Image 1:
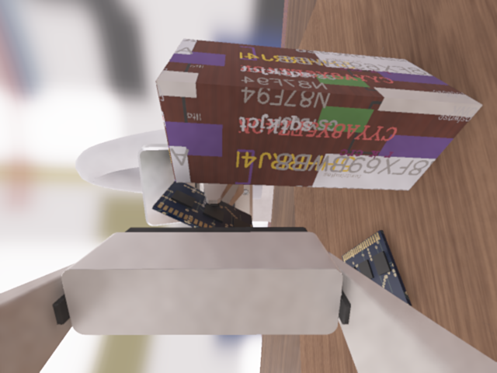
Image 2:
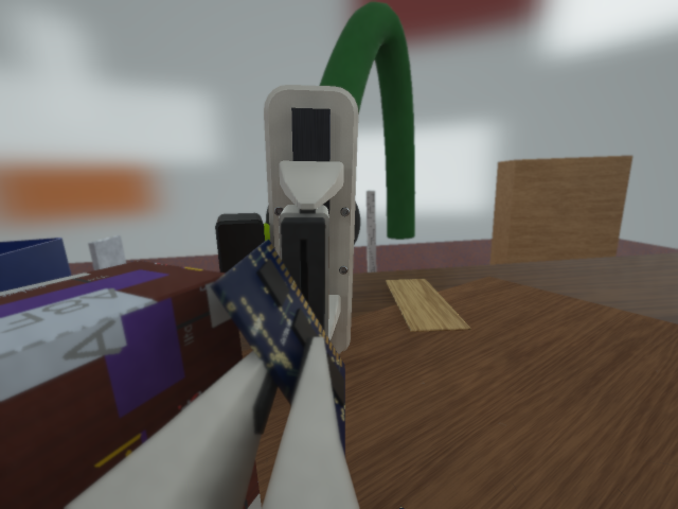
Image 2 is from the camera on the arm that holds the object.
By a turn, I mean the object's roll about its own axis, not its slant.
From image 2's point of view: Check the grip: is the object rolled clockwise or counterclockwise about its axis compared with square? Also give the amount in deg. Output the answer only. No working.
counterclockwise, 29°
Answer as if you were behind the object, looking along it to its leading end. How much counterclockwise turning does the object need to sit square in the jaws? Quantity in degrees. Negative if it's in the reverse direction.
-29
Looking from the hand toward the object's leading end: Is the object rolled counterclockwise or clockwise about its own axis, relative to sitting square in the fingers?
counterclockwise
